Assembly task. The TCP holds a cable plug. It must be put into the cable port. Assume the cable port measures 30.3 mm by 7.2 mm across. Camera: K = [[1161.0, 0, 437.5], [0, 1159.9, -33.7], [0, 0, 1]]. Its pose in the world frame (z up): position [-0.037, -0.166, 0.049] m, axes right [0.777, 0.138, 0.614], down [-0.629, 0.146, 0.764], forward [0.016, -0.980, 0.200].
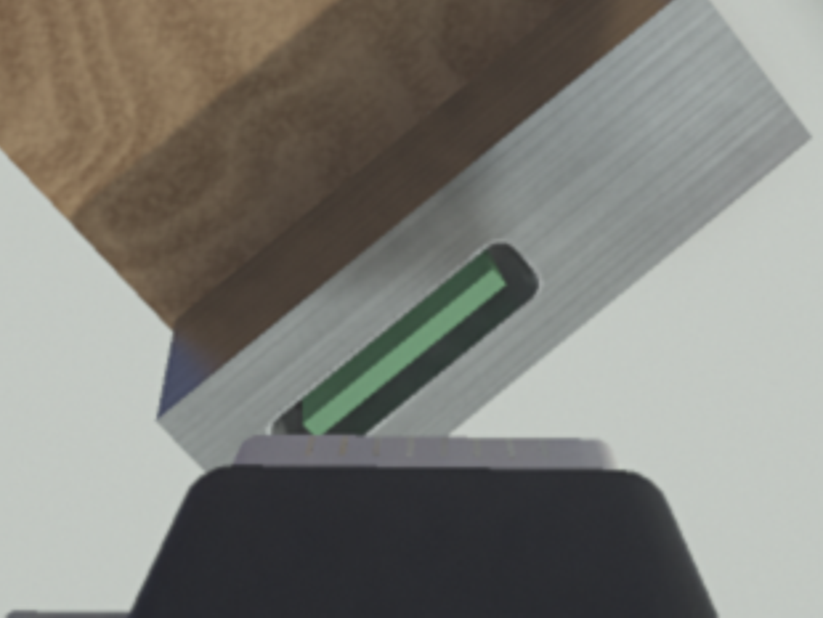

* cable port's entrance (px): [405, 357]
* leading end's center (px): [426, 479]
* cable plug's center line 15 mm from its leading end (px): [425, 578]
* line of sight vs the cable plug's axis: 24°
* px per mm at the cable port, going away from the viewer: 9.5
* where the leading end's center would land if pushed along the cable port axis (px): [397, 348]

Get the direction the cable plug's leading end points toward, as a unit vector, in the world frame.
[0.01, -0.98, 0.20]

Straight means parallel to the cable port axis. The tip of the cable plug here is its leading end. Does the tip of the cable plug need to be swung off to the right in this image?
No.

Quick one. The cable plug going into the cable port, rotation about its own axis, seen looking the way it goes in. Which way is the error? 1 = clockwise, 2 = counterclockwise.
1

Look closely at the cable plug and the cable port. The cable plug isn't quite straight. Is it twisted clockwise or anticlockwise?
clockwise

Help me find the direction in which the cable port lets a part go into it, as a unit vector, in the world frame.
[0.00, -1.00, 0.00]

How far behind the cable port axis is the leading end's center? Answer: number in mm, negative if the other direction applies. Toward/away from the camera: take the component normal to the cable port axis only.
-1.2

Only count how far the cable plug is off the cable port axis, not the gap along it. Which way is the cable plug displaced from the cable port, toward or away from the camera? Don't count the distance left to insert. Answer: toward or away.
toward

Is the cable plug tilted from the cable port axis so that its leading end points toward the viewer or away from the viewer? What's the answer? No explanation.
away

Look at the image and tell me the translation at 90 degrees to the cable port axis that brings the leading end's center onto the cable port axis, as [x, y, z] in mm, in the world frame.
[0.0, 0.0, 1.3]
